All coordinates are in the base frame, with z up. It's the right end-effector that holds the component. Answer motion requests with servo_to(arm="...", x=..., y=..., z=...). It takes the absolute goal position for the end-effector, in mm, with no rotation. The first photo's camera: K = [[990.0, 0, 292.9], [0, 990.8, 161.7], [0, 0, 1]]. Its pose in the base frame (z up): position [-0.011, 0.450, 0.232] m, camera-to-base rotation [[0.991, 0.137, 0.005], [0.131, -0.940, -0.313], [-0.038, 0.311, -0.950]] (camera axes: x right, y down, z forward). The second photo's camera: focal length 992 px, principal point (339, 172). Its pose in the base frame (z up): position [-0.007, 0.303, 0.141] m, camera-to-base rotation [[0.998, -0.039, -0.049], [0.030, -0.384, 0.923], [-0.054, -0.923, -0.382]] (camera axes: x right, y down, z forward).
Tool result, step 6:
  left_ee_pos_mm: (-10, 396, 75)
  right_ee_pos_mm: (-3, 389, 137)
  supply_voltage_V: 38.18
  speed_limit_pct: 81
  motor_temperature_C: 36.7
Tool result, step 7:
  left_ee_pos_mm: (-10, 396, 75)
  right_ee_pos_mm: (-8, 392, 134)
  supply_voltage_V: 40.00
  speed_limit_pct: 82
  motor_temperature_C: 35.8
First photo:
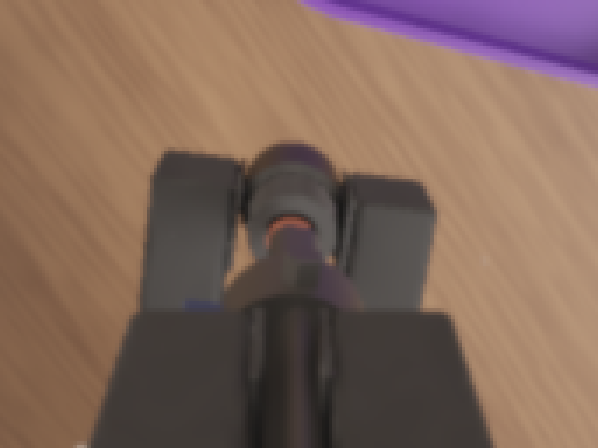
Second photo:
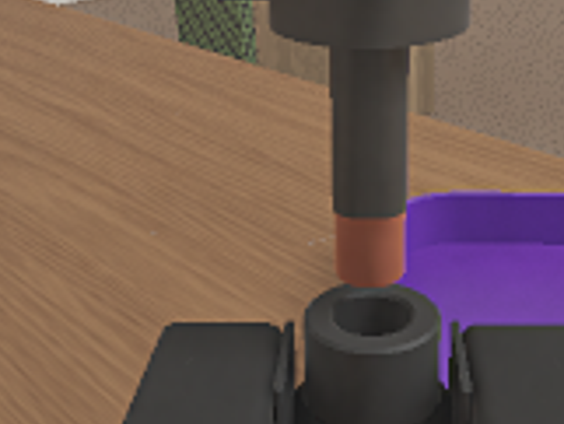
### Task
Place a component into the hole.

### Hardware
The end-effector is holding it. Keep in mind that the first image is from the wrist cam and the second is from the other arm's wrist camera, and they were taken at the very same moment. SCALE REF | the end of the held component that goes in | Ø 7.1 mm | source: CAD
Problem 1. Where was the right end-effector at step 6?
(-3, 389, 137)
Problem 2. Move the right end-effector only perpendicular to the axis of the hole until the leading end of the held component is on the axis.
servo_to(arm="right", x=-8, y=391, z=134)
